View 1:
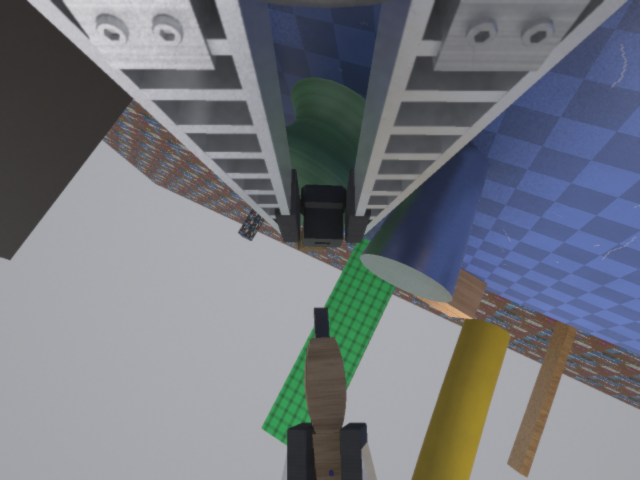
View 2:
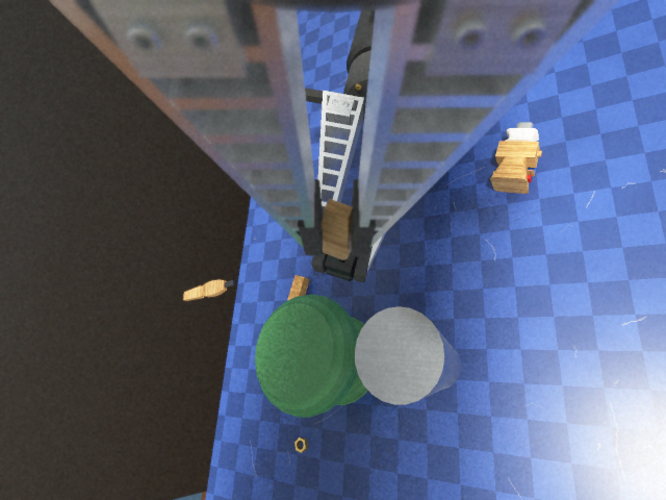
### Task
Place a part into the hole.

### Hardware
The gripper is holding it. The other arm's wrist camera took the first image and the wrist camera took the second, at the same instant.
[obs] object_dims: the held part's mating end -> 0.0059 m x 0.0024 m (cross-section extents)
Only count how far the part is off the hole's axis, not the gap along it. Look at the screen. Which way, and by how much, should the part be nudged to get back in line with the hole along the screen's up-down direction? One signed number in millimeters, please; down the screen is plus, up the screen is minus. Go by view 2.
-5.8 mm
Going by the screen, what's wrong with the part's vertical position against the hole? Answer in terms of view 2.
It's low
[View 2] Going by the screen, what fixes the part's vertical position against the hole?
Bring it higher
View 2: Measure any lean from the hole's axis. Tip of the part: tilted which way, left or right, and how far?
4.6° to the left
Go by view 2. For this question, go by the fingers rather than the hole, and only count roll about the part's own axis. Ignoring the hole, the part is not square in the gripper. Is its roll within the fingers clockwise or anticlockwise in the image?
Clockwise
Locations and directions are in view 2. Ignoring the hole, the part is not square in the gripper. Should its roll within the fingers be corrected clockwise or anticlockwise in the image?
Anticlockwise
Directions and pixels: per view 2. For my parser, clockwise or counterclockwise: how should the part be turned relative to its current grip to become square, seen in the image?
counterclockwise
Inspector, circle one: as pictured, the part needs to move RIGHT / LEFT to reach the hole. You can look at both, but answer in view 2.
Right
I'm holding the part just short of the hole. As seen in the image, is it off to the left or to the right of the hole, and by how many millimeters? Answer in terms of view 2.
To the left, 2.0 mm
